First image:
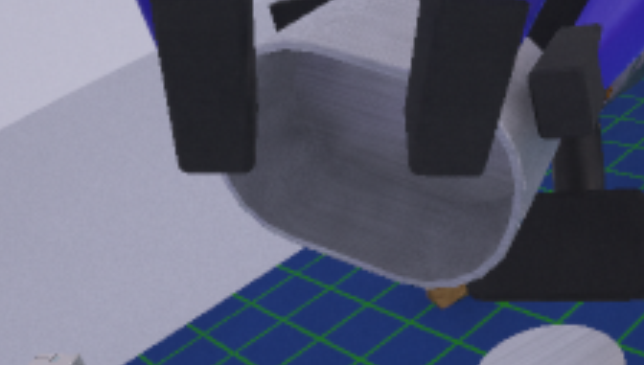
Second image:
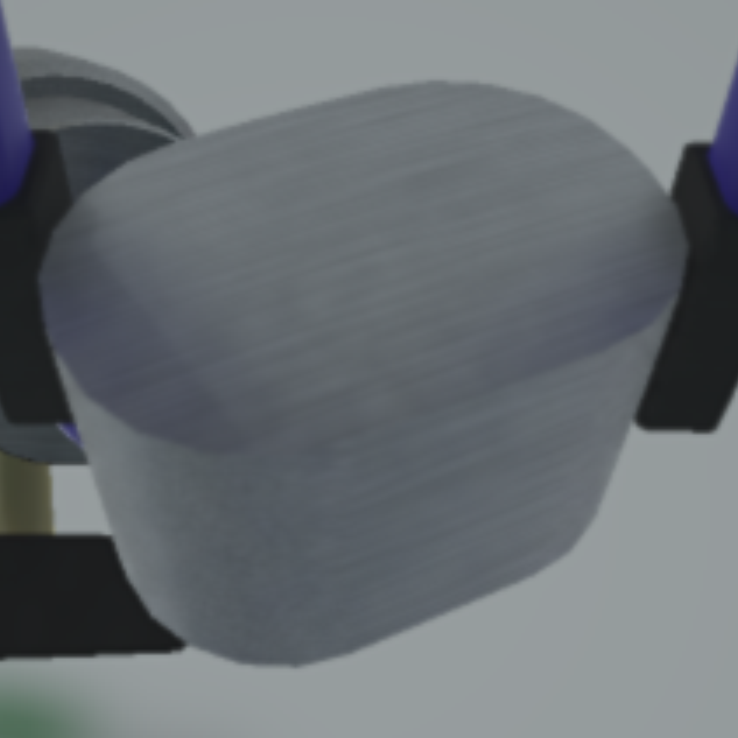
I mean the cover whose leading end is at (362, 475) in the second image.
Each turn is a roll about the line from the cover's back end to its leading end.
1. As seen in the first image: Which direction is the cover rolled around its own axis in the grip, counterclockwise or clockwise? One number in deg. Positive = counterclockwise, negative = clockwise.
-25.1
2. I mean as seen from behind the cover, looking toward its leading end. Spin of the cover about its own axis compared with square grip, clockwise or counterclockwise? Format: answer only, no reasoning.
counterclockwise
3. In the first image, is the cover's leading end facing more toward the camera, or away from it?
toward
